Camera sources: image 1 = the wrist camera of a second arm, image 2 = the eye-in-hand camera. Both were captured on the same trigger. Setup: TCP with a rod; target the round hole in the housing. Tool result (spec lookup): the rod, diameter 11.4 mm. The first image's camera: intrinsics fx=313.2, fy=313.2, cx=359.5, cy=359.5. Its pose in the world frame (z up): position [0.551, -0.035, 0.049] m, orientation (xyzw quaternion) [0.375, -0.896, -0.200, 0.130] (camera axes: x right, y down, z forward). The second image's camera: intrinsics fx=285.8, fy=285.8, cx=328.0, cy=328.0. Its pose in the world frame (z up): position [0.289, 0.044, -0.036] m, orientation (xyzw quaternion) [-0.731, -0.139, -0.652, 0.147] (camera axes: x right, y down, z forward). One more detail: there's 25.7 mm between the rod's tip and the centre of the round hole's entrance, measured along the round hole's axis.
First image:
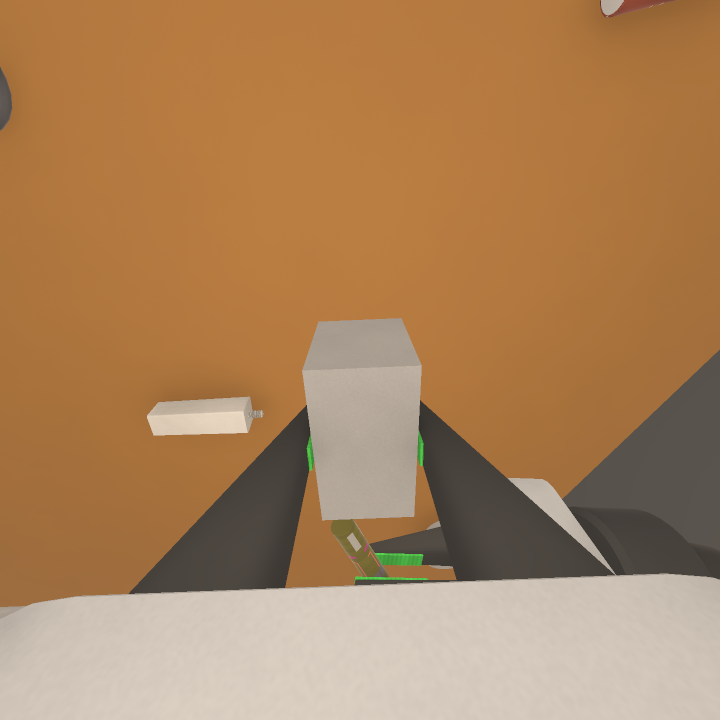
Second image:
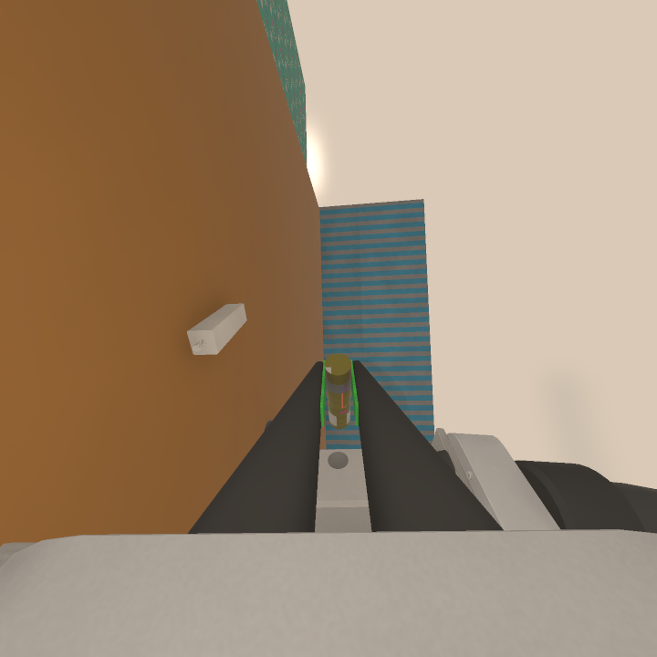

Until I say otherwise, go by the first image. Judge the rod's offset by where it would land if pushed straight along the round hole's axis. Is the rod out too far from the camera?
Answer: No
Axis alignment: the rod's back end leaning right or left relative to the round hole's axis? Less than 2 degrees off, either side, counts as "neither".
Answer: Right
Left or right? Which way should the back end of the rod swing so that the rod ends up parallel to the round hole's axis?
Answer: Left
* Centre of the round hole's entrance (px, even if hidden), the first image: (348, 481)
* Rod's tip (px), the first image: (341, 523)
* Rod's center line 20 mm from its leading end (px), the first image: (358, 548)
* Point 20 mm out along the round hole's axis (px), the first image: (350, 512)
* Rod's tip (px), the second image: (339, 419)
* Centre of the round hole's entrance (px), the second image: (338, 460)
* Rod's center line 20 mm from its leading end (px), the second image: (339, 400)
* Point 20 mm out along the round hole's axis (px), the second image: (337, 433)
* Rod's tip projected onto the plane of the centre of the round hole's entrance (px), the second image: (340, 453)
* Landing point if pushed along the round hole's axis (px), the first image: (337, 484)
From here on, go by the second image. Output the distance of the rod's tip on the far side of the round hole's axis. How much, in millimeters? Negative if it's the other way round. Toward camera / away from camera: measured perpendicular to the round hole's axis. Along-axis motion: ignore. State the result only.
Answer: 4.7
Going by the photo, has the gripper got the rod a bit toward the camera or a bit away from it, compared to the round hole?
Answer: A bit away from the camera, 4.7 mm.
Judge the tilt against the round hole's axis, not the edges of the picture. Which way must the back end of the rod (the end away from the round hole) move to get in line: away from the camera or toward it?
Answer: Away from the camera
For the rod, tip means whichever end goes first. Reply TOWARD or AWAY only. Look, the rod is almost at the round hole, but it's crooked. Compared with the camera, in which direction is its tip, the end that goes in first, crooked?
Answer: AWAY
